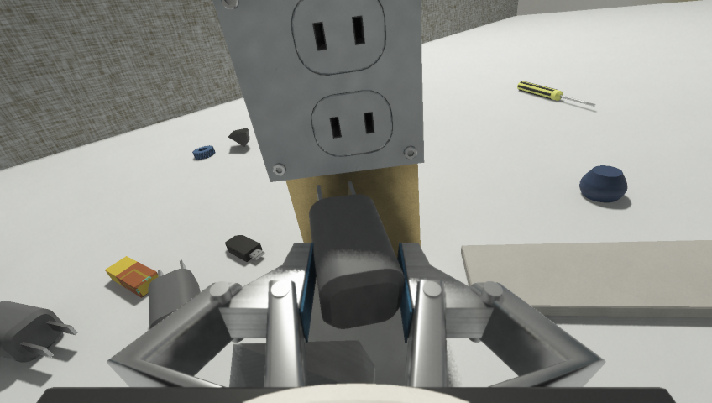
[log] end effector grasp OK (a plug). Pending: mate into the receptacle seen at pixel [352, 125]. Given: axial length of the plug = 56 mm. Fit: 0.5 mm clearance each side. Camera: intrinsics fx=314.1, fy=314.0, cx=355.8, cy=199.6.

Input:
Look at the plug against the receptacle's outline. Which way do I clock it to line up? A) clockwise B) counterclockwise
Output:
B
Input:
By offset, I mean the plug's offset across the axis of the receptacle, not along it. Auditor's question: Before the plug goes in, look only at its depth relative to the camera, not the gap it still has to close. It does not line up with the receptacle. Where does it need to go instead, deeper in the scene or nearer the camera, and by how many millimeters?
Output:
Nearer the camera, 26.0 mm
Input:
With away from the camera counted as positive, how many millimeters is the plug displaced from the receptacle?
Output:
26.0 mm
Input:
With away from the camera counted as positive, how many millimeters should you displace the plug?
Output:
-26.0 mm
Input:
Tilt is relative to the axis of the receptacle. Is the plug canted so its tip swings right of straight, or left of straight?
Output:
Left
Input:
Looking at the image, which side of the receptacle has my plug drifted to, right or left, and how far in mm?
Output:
Left, 5.9 mm
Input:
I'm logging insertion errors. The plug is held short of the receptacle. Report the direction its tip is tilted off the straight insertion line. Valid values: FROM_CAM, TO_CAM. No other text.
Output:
TO_CAM
